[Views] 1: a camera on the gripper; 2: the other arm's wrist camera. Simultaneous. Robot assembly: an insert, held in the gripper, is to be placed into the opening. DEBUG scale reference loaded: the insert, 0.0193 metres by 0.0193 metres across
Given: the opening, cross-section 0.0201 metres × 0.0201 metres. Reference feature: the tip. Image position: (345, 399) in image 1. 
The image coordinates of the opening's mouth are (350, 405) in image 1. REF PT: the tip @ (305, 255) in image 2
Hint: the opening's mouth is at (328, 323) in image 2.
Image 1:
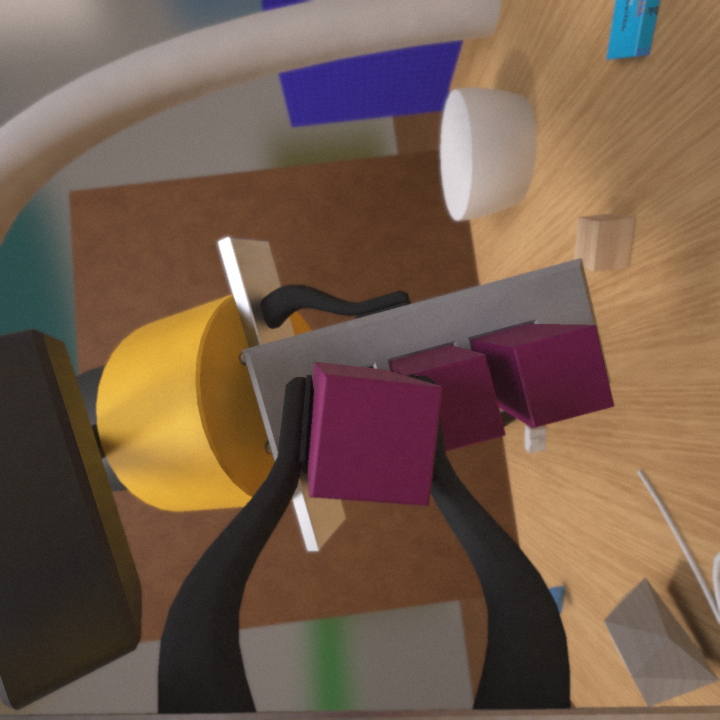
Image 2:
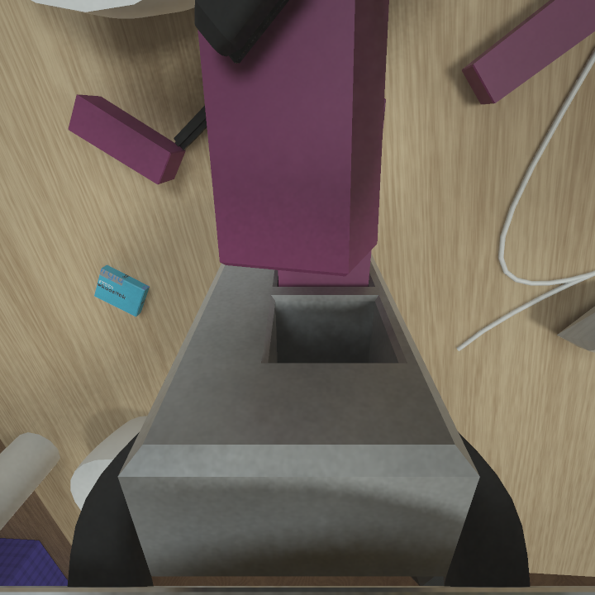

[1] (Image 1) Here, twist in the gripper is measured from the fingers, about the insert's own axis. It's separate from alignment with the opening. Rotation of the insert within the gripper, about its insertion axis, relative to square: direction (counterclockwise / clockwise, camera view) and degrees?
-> clockwise, 7°

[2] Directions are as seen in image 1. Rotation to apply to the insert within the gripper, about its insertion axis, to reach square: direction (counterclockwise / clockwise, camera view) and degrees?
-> counterclockwise, 7°

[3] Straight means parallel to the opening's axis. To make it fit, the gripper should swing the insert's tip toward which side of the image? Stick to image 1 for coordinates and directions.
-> Right

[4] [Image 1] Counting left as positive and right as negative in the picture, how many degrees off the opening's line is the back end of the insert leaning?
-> -7°

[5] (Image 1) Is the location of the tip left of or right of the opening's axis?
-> left

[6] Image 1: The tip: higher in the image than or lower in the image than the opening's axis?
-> higher

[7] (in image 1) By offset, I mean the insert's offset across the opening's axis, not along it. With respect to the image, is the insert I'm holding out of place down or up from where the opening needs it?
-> up

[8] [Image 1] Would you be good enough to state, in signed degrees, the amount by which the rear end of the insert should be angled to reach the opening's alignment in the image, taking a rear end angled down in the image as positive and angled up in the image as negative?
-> +3°

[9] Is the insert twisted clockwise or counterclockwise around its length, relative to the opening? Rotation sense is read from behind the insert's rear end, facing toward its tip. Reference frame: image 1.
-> clockwise

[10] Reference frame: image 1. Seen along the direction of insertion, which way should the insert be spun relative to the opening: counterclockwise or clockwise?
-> It should be spun counterclockwise.
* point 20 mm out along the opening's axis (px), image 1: (348, 420)
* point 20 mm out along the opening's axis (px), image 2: (333, 211)
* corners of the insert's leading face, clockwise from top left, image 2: (225, 265), (278, 241), (373, 247), (345, 276)
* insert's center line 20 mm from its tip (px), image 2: (303, 118)
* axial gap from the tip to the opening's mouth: 12.9 mm
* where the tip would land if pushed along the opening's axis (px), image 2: (304, 323)
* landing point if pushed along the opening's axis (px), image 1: (346, 392)

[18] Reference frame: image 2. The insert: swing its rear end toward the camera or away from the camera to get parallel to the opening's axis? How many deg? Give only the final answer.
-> 8 degrees toward

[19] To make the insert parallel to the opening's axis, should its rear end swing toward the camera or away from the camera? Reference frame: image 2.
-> toward
